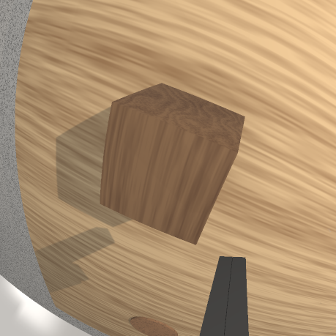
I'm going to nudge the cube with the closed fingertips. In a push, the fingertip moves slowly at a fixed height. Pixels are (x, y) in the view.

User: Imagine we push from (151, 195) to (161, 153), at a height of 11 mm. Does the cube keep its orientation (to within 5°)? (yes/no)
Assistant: no
